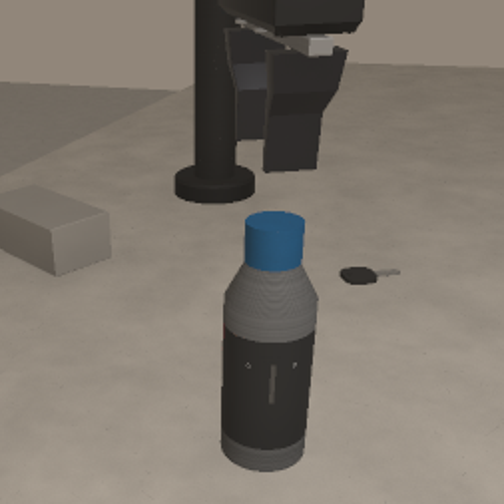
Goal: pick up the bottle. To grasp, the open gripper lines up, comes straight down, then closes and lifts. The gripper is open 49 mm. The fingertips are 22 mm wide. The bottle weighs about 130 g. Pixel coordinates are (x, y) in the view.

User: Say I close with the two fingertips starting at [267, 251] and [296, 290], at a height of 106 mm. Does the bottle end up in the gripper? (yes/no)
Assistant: yes
